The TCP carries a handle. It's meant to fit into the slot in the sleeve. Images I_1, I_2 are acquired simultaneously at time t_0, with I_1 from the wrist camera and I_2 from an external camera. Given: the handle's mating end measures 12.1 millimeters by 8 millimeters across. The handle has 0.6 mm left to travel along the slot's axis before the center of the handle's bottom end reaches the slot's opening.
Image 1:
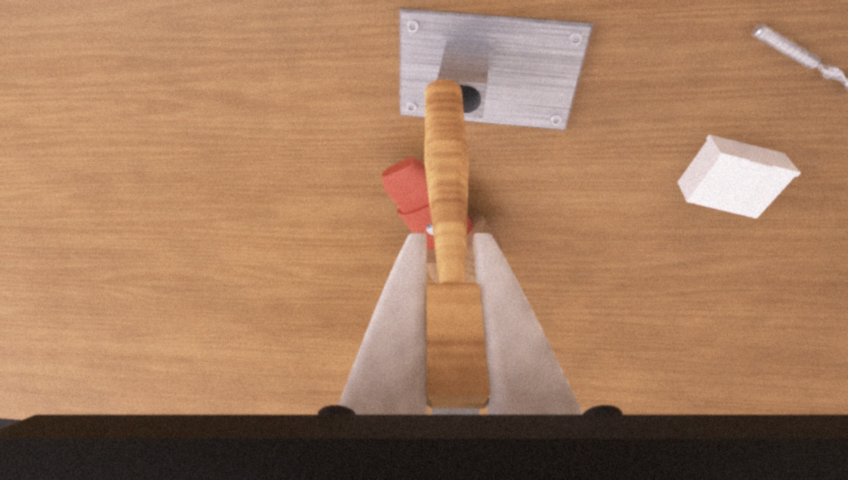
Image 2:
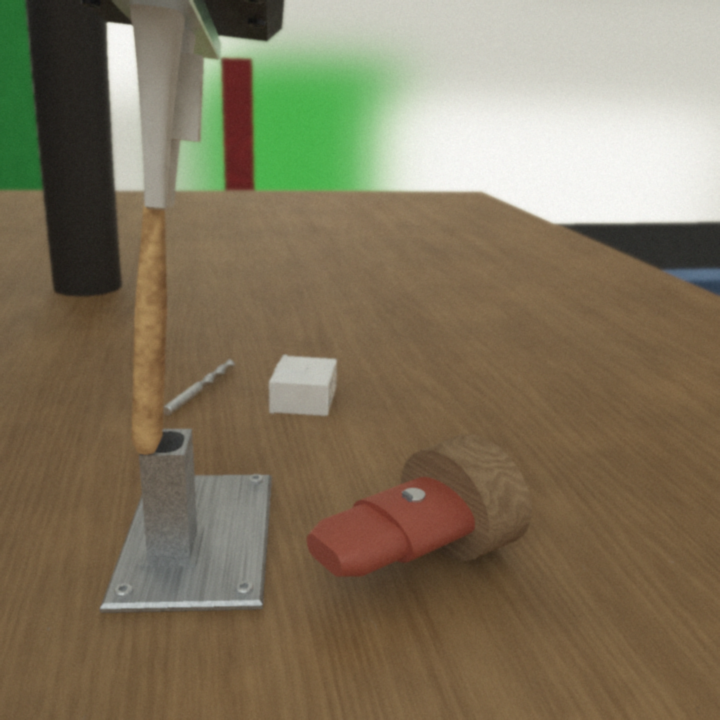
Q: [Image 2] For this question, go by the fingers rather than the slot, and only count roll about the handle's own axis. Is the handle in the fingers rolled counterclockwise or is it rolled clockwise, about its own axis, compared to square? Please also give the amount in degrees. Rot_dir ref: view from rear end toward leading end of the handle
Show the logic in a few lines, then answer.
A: Across its leading end, its midline runs from (138, 449) to (155, 450)
Square in the fingers, that would run from (138, 449) to (155, 450)
So it's rolled about 0°
Answer: 0 degrees
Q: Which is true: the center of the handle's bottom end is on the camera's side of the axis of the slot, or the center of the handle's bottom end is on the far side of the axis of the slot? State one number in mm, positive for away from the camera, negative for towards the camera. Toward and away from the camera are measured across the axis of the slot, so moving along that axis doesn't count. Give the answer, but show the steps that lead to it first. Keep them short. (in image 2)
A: Image 2: leading end at (146, 449), slot at (166, 441)
Image 1: leading end at (442, 85), slot at (460, 99)
Let g be the gap along the axis, d the offset away from image 2's camera, and s the offset to the right in image 2
s ≈ -5.7 mm
In image 2 it looks -1.8 mm out along the axis: 0.89 g + 0.45 d + 0.01 s = -1.8
In image 1 it looks -6.5 mm across the axis (right is positive): 0.97 d + 0.25 s = -6.5
Solving: g = 0.7 mm, d = -5.2 mm
Answer: -5.2
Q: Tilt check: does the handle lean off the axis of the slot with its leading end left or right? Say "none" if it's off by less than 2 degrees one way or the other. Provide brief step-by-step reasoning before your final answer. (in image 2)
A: Leading end at (146, 449)
50 mm back along its center line: (152, 278)
If it were straight, that would be at (134, 281)
The difference has a component of 18.3 px right
At about 3.85 px/mm, that's 18.3 / 3.85 = 4.8 mm
Its rear end leans asin(4.8 / 50) = 6° that way, so its leading end points left
Answer: left
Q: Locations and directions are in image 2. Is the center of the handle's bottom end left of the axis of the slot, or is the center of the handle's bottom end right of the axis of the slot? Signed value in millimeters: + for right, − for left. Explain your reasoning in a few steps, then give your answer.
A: Leading end at (146, 449), slot at (166, 441)
Gap along the axis ≈ 0.6 mm
Pushed straight in, it lands at (147, 451)
Its miss has a component of 20.1 px left
Scale that way ≈ 3.54 px/mm
Offset = 20.1 / 3.54 = 5.7 mm
Answer: -5.7
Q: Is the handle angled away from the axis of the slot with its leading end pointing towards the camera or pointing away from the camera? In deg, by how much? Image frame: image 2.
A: towards, 6 degrees
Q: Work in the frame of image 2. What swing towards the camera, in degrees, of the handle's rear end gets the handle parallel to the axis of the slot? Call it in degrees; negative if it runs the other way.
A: +6
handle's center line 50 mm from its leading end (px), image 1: (447, 182)
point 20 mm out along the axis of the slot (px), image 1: (456, 128)
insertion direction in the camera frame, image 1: [0.12, -0.66, 0.74]
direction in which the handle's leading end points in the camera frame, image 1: [0.00, -0.72, 0.69]
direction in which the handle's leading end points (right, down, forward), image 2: [-0.09, 0.97, 0.24]
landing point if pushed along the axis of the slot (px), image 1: (443, 85)
